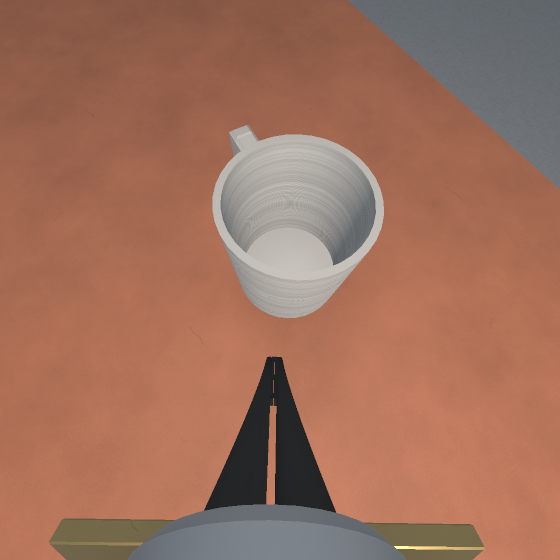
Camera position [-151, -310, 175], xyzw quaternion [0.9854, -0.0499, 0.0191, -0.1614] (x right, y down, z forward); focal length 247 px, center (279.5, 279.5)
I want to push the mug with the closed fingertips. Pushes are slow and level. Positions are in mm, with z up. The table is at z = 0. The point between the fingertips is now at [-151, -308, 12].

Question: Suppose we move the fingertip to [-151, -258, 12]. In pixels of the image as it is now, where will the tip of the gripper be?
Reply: [267, 283]

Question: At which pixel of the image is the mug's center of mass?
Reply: [286, 240]

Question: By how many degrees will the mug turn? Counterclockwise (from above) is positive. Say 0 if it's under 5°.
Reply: -7

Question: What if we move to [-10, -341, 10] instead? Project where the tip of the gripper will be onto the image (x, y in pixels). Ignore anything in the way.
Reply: [504, 390]
